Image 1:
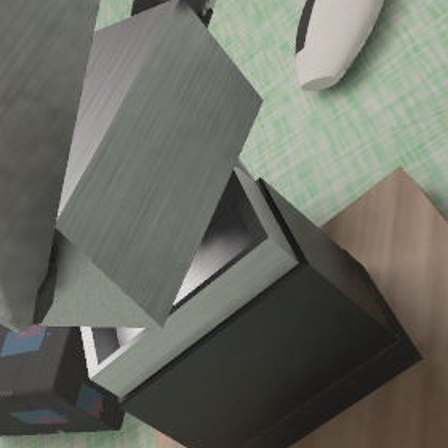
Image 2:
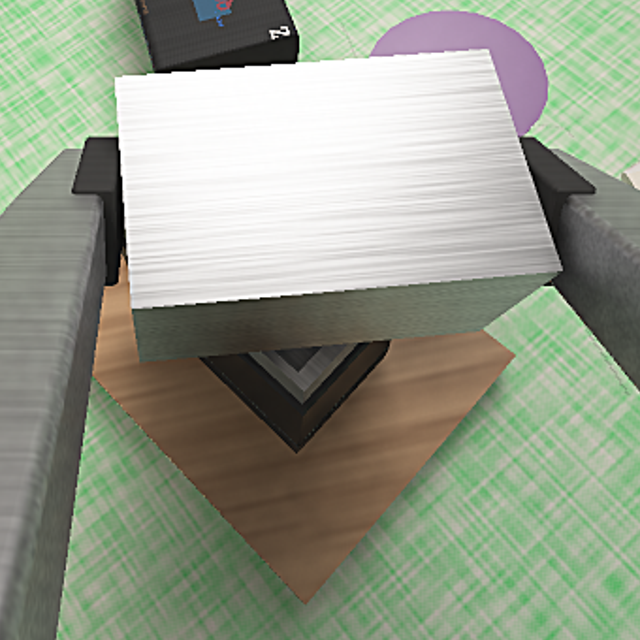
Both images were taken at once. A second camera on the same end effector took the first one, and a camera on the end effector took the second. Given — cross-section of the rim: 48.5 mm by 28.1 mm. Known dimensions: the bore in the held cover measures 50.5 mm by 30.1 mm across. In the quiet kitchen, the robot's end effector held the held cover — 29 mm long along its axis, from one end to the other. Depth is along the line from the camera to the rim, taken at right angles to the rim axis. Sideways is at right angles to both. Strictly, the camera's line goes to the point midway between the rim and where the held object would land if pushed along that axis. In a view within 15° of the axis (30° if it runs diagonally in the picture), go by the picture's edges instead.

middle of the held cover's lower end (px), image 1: [152, 214]
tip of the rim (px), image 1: [159, 267]
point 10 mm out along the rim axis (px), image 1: [128, 244]
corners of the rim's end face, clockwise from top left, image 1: [74, 291], [228, 159], [268, 237], [89, 378]
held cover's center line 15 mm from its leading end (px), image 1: [107, 167]
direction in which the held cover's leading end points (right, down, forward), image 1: [0.65, 0.62, 0.44]
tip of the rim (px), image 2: [255, 246]
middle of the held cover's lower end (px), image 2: [292, 247]
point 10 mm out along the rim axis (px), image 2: [254, 223]
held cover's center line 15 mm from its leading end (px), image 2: [307, 211]
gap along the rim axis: 11.1 mm
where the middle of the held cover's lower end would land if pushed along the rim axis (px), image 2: [291, 271]
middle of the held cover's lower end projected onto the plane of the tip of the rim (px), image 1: [187, 241]

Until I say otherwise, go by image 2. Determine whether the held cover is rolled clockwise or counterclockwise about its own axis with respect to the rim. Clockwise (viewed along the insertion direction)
counterclockwise

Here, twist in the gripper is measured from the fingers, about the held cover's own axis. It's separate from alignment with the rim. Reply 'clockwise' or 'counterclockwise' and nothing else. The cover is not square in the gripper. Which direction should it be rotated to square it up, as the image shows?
clockwise

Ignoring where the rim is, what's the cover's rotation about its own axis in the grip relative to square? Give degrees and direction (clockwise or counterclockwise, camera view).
5° counterclockwise

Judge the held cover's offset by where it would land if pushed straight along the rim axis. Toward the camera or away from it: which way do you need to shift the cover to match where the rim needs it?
Away

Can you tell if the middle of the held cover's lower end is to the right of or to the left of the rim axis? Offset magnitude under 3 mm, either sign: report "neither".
right

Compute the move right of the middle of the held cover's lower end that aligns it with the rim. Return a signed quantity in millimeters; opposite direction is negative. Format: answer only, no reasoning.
-6.6

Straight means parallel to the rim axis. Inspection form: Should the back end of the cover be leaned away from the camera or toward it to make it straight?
The back end should be leaned 2° away from the camera.
